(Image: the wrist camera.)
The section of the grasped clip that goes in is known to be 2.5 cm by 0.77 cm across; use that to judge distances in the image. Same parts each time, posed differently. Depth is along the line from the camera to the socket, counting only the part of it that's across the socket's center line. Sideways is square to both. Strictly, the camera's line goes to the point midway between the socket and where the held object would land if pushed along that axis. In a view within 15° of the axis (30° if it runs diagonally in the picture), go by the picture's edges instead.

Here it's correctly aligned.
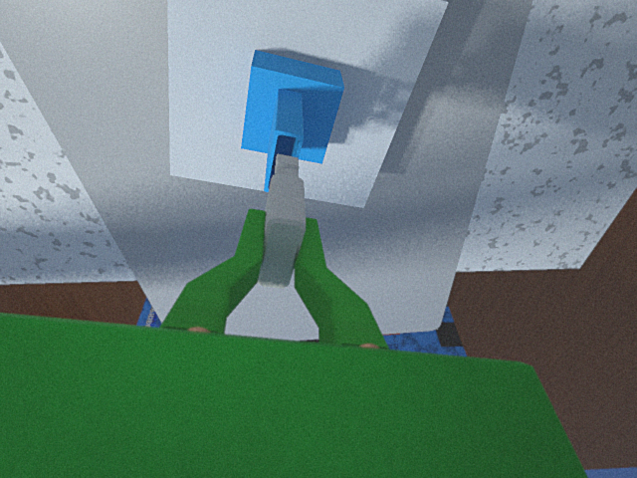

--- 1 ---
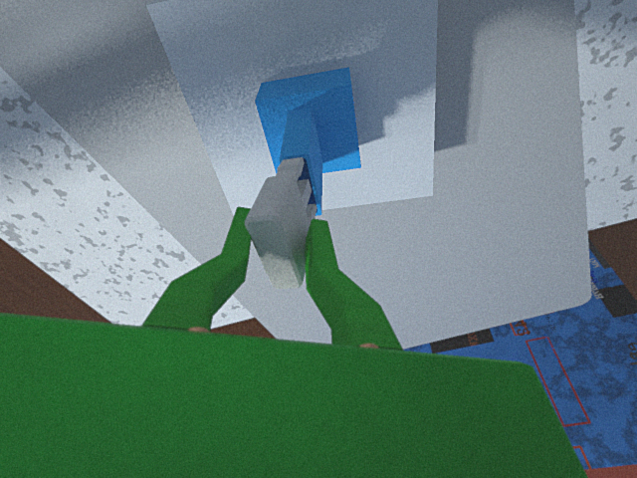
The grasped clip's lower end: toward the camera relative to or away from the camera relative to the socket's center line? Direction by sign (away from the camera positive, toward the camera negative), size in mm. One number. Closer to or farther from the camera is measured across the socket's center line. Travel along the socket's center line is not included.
-2.0

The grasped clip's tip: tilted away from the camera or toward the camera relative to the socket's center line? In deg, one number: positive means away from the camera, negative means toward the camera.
1

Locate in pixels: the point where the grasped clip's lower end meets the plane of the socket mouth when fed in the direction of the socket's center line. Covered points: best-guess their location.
(300, 183)

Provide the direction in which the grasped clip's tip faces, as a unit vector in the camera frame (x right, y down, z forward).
[0.16, -0.64, 0.75]

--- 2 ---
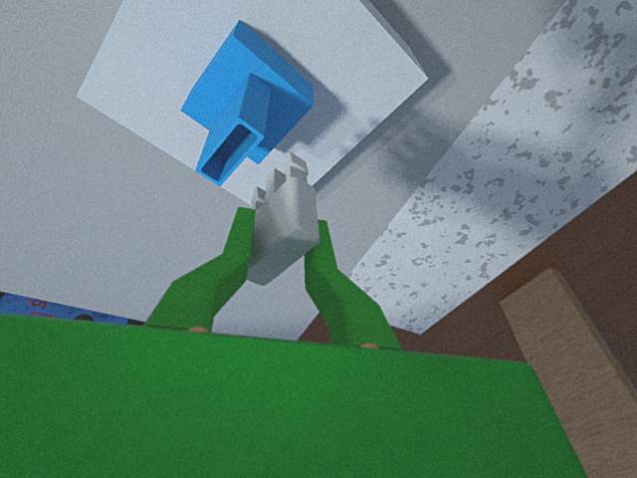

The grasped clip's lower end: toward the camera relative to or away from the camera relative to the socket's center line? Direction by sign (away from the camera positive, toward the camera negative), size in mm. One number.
3.5

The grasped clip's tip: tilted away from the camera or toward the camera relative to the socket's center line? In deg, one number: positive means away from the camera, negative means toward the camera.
-3

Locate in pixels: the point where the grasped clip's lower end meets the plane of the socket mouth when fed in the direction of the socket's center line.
(279, 172)

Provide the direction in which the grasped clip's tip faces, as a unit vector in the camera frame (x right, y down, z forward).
[-0.06, -0.74, 0.67]

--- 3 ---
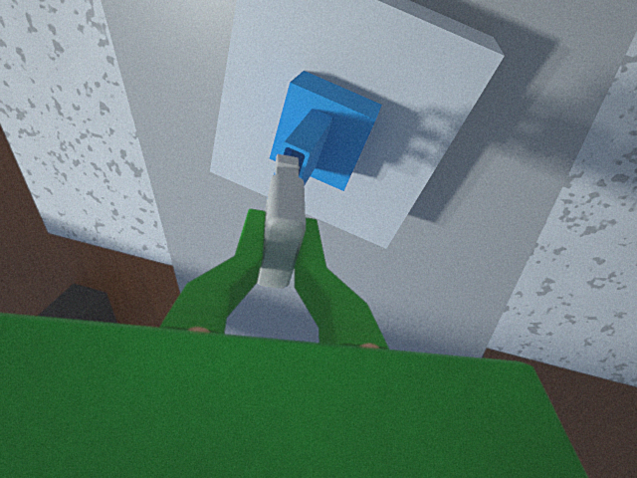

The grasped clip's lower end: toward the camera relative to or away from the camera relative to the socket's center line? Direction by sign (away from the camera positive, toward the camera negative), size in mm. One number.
-3.5

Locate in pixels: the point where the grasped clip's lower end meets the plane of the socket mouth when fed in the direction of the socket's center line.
(289, 170)

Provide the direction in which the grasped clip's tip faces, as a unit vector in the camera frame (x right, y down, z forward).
[-0.05, -0.68, 0.73]

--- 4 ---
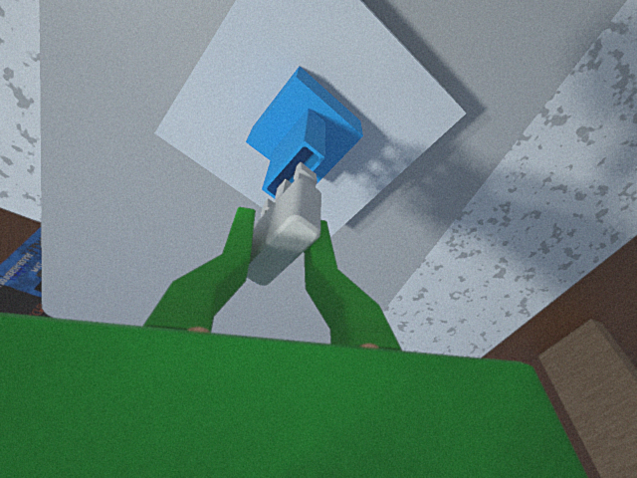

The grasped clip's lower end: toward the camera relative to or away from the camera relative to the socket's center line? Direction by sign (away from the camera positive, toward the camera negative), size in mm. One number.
-0.2

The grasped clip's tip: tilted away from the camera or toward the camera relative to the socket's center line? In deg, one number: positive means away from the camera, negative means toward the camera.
0

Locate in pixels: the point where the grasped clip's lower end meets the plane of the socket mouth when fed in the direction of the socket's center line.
(292, 173)

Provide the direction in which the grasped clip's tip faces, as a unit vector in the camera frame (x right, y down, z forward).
[0.03, -0.59, 0.80]

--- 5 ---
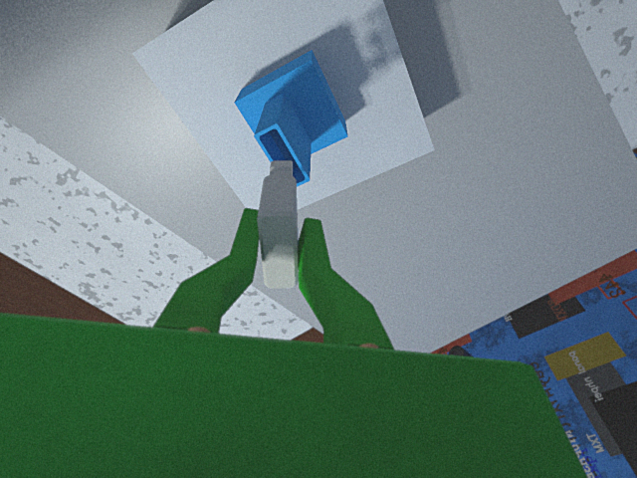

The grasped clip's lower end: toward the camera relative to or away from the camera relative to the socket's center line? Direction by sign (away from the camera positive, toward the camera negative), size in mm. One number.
2.7

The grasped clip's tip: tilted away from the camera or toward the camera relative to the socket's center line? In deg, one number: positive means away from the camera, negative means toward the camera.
1

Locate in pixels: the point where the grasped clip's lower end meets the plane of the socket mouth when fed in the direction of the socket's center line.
(286, 165)

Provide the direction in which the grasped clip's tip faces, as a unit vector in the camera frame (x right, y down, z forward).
[-0.04, -0.60, 0.80]
